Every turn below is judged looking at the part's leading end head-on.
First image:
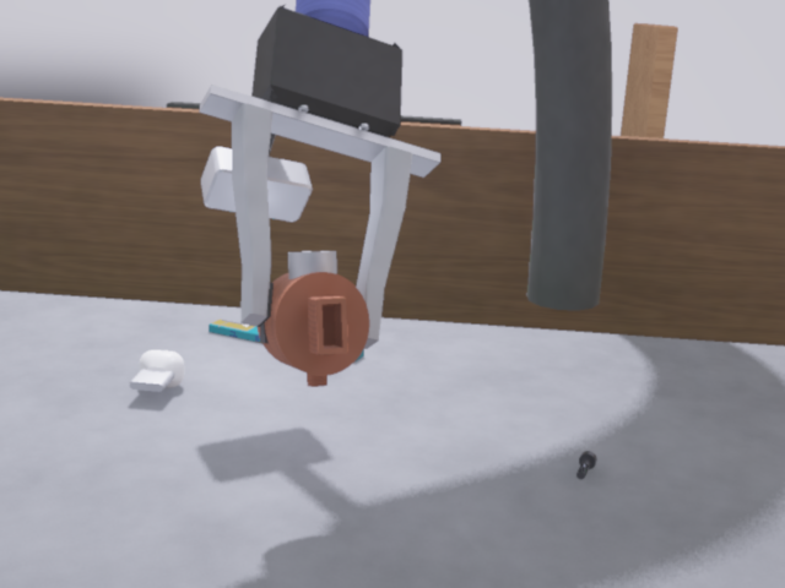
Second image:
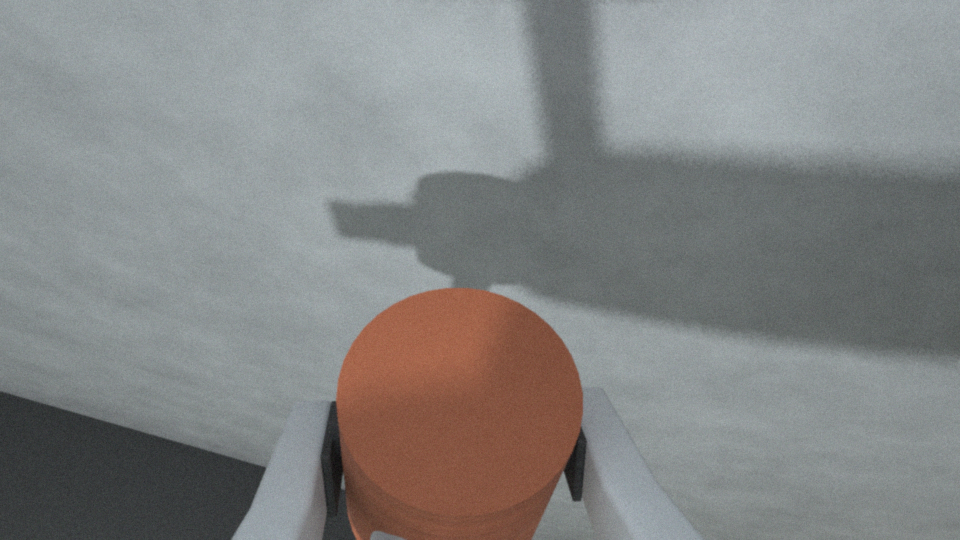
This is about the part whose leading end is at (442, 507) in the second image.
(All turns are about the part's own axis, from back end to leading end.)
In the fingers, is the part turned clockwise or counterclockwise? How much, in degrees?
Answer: 15° counterclockwise

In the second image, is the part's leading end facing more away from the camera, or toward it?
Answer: away

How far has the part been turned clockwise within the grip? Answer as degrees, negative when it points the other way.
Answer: -15
